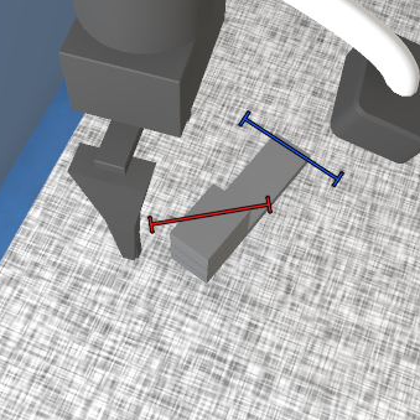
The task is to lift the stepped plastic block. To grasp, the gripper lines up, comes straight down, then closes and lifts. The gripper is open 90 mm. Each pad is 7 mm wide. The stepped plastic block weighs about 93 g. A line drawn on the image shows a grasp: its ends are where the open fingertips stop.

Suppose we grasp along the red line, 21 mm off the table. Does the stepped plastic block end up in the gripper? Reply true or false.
false
